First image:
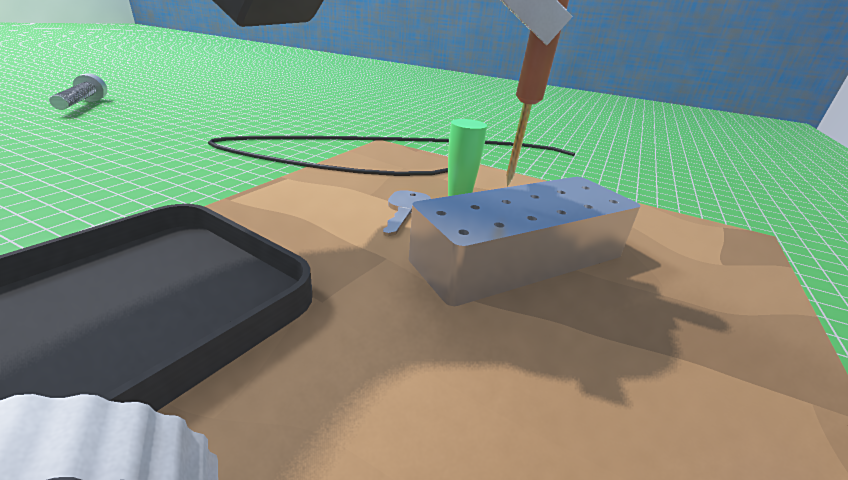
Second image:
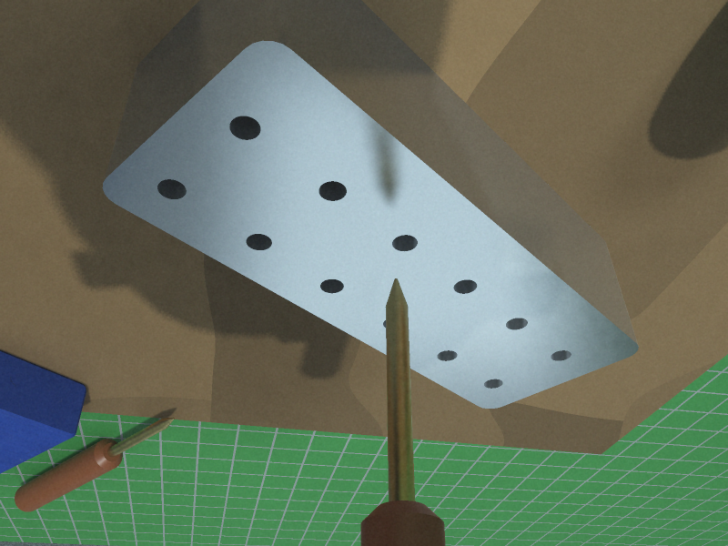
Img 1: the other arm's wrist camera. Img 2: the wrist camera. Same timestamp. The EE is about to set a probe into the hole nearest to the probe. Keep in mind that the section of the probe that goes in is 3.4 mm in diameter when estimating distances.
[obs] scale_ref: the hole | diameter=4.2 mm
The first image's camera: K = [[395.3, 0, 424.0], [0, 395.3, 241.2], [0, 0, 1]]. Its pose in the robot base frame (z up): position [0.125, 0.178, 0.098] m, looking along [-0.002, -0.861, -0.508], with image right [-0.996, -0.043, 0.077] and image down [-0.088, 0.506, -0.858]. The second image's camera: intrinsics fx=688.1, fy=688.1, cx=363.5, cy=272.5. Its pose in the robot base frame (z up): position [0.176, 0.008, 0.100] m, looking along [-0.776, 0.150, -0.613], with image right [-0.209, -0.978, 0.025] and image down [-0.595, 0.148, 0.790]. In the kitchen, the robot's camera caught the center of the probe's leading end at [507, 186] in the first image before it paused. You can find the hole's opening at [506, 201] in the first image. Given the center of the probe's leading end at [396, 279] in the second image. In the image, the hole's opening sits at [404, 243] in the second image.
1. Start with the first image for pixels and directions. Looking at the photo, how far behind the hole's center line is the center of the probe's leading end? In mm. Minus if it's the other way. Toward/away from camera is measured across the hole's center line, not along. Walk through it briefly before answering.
The first image: leading end at [507, 186], hole at [506, 201]
The second image: leading end at [396, 279], hole at [404, 243]
Let g be the gap along the axis, d the offset away from the first image's camera, and s the offset to the right in the first image
s ≈ -0.8 mm
In the first image it looks 6.6 mm out along the axis: 0.92 g + 0.4 d = 6.6
In the second image it looks -1.8 mm across the axis (right is positive): 1.0 d - 0.1 s = -1.8
Solving: g = 8.0 mm, d = -1.9 mm
Answer: -1.9
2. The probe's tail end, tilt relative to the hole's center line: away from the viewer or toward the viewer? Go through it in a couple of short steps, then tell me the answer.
If it were straight, the probe would be seen about 69° from end-on
It's seen about 67° from end-on
Its tail end leans 69 - 67 = 2° toward the viewer, so its leading end points away from the viewer
Answer: toward
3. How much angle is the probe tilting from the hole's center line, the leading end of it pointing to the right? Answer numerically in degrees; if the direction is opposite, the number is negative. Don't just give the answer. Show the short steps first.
Leading end at [507, 186]
50 mm back along its center line: [538, 59]
If it were straight, that would be at [532, 58]
The difference has a component of 5.8 px to the right
At about 2.82 px/mm, that's 5.8 / 2.82 = 2.1 mm
Its tail end leans asin(2.1 / 50) = 2° that way, so its leading end points to the left
Answer: -2
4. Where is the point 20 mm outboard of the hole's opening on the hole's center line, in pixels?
[515, 158]
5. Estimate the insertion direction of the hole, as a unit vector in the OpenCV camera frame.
[-0.08, 0.86, 0.51]
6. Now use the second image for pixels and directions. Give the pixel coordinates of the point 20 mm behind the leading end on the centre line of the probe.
[399, 397]
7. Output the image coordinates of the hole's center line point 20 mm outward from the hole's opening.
[413, 348]
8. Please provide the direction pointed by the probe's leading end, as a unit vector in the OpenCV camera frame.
[0.01, -0.81, 0.58]
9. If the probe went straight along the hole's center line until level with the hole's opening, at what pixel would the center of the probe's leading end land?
[393, 240]
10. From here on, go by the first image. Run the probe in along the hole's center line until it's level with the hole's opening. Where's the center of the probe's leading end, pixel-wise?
[504, 203]
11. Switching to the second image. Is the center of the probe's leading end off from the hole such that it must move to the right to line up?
yes
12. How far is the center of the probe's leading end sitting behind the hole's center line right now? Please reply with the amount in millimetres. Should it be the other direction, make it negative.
-1.0
